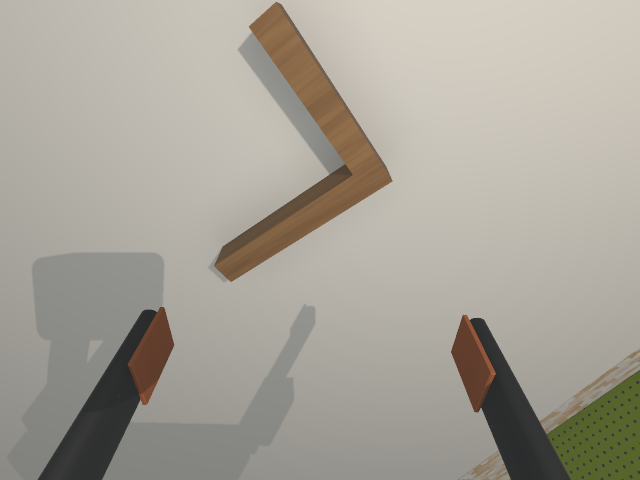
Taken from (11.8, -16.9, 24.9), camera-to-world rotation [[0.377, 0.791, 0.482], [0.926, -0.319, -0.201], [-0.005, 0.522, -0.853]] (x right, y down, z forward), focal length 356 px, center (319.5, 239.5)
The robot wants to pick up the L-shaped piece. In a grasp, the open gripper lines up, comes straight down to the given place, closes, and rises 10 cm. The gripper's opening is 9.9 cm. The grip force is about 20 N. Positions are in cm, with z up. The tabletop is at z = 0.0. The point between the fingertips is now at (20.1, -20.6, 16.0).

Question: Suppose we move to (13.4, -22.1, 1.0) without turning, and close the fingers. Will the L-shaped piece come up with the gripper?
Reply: No.

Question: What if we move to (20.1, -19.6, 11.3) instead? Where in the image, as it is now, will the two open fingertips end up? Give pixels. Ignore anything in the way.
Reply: (225, 244) and (444, 250)

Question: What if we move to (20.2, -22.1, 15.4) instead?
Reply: (143, 326) and (411, 333)
